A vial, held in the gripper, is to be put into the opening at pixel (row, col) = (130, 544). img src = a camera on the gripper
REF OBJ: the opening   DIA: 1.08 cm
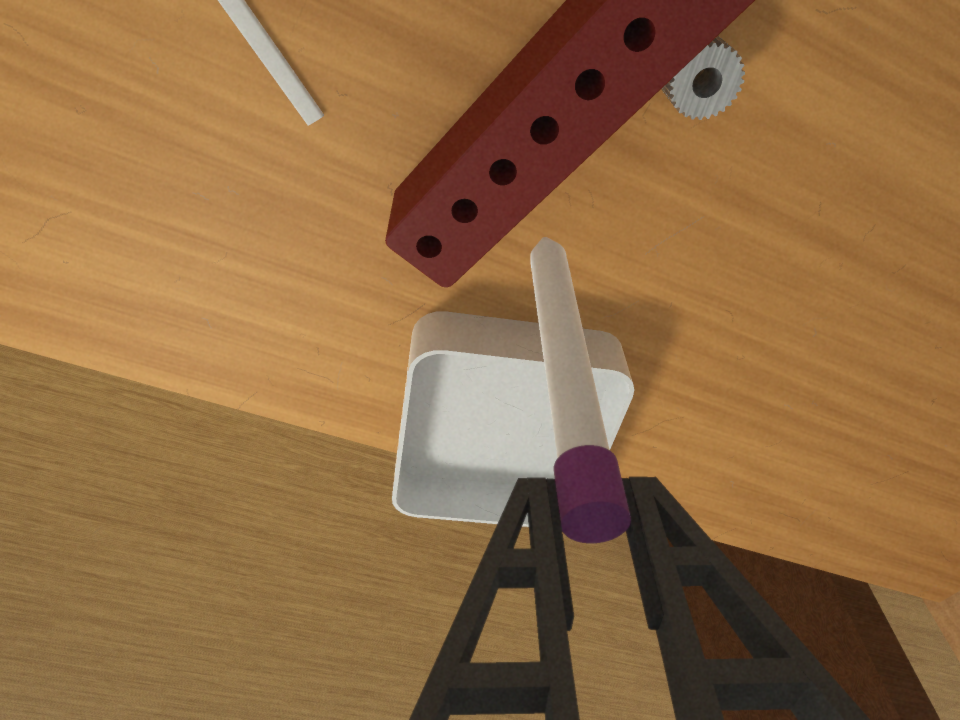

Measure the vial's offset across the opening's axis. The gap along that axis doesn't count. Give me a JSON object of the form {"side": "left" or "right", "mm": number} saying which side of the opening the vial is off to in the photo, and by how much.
{"side": "left", "mm": 7.7}
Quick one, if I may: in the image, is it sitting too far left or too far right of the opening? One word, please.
left
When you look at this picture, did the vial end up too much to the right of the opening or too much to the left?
left
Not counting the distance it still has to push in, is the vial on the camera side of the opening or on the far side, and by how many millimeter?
On the far side, 2.9 mm.
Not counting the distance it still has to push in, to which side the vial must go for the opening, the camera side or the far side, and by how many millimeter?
To the camera side, 2.9 mm.
